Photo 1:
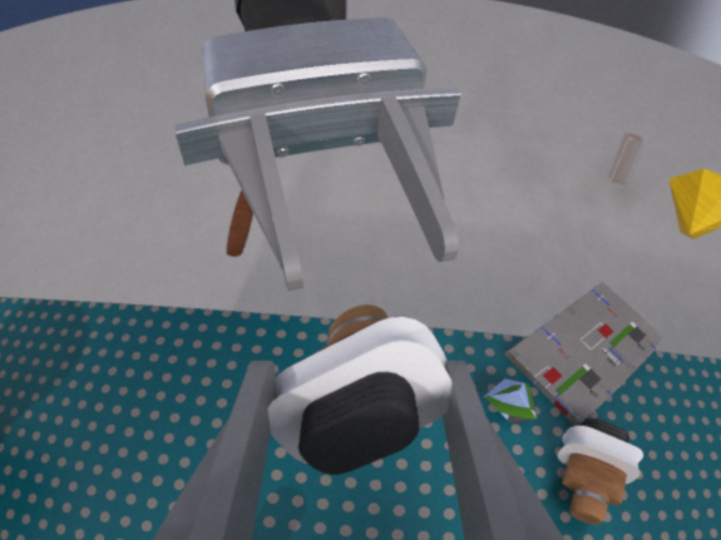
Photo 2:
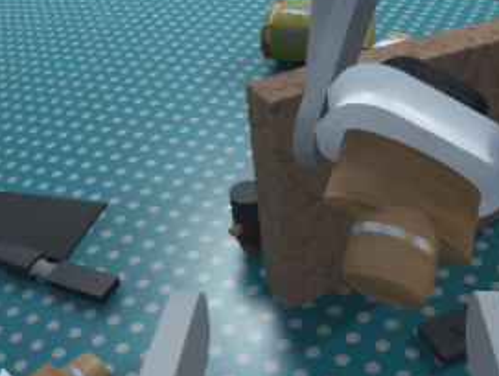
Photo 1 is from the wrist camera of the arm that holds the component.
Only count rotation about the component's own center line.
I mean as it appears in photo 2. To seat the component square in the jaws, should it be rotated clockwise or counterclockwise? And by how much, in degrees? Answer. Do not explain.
Counterclockwise, 31°
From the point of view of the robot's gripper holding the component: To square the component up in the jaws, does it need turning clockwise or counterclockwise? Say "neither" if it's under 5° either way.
Clockwise
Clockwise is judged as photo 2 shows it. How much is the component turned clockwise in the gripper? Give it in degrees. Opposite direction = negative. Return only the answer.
31
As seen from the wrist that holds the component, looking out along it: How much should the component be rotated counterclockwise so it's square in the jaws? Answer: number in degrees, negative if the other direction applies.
-31
